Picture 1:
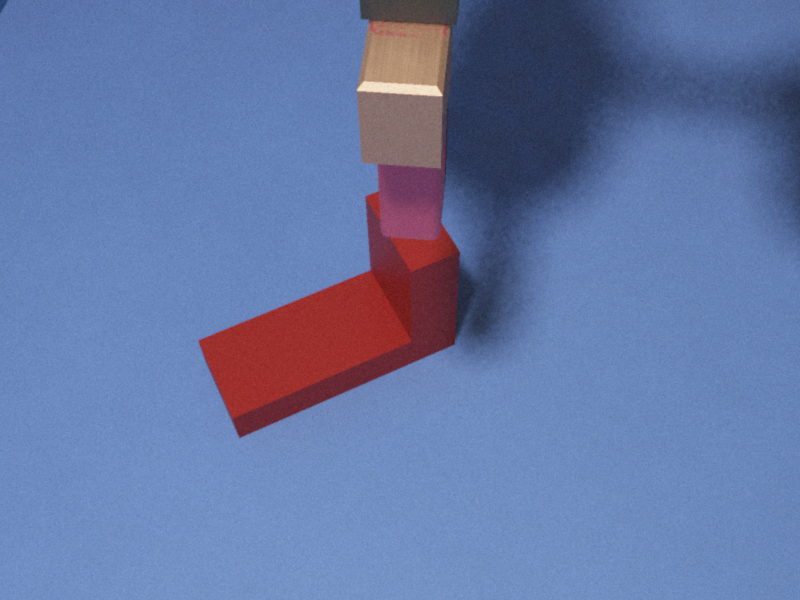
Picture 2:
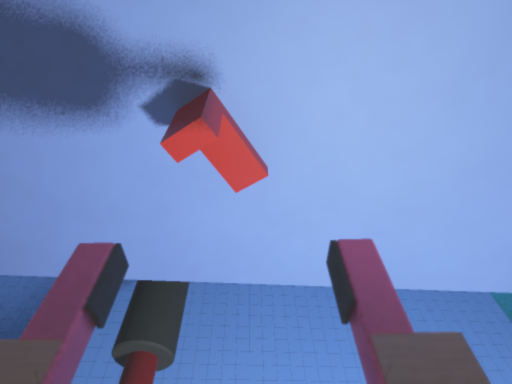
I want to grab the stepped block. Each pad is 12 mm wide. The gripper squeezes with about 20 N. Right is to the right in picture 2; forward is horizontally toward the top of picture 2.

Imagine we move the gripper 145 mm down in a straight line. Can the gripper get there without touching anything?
No
